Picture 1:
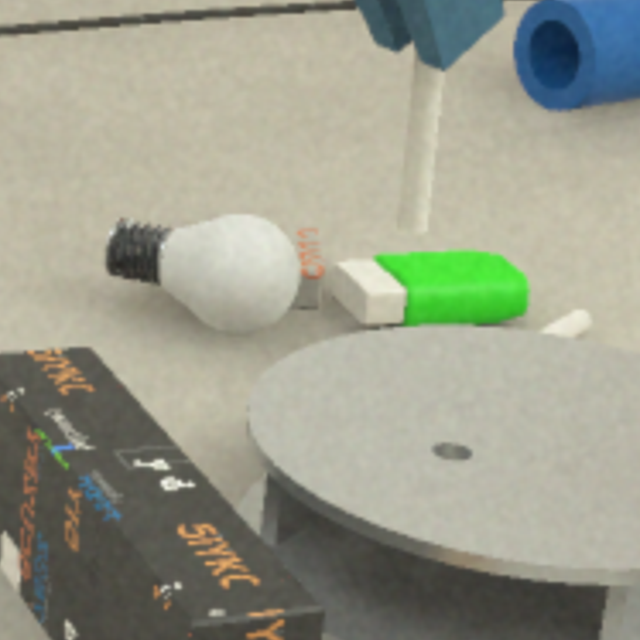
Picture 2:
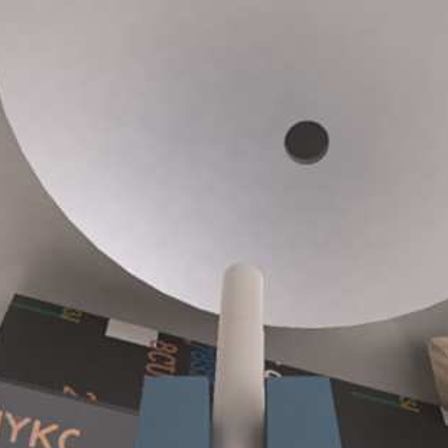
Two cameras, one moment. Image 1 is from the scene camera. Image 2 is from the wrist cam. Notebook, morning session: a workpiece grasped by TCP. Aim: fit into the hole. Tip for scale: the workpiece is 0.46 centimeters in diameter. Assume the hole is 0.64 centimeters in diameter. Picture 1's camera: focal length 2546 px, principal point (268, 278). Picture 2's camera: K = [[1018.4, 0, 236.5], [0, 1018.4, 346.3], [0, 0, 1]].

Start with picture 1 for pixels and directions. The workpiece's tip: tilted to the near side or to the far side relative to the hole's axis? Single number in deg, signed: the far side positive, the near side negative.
-0.1

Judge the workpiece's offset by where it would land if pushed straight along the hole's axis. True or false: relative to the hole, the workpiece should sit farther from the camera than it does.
False

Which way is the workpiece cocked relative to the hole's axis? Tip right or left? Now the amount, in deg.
Right, 1.3°
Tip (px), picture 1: (411, 228)
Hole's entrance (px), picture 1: (452, 451)
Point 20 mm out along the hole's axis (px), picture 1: (468, 333)
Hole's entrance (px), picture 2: (306, 142)
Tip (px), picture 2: (242, 281)
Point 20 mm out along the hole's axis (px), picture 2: (316, 189)
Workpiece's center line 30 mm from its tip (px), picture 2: (238, 425)
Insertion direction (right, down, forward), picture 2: [0.00, -0.47, 0.89]
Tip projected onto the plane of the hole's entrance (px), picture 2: (241, 181)
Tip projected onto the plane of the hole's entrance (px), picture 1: (385, 437)
